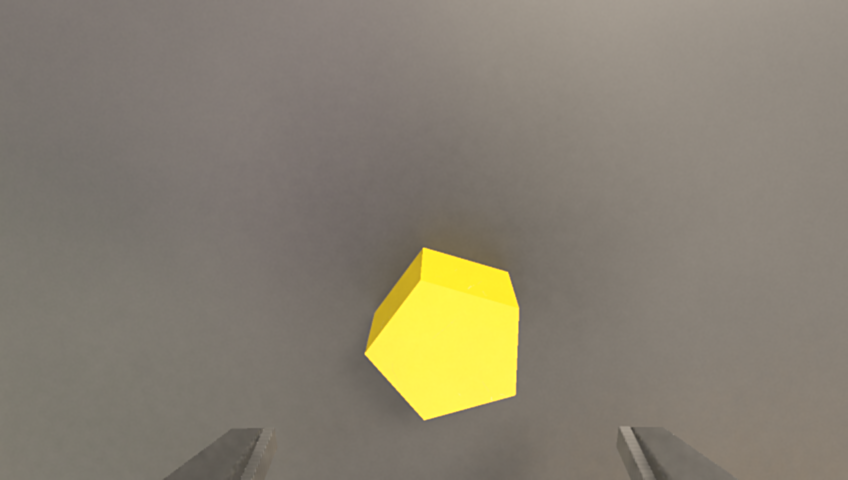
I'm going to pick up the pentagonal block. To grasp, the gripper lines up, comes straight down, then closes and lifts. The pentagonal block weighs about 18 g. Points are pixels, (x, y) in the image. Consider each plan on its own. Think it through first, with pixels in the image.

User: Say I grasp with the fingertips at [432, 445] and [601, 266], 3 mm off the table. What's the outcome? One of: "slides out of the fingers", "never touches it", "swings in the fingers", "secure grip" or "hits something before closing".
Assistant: Way in: clear.
The fingers overlap it by 18 mm from their tips.
They meet a corner or a slope.
That's too steep for friction to hold.
Answer: slides out of the fingers

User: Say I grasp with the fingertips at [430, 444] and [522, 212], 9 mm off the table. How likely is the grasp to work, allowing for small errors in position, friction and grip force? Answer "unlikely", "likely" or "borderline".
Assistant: Way in: clear.
The fingers overlap it by 12 mm from their tips.
Width at the pads: 32 mm
Once gripped, the pads press on it about 20° from head-on.
Weight: about 18 g
Center of mass: [447, 331], 7 mm horizontally from the middle of where it's gripped
The pads can hold that.
Answer: likely
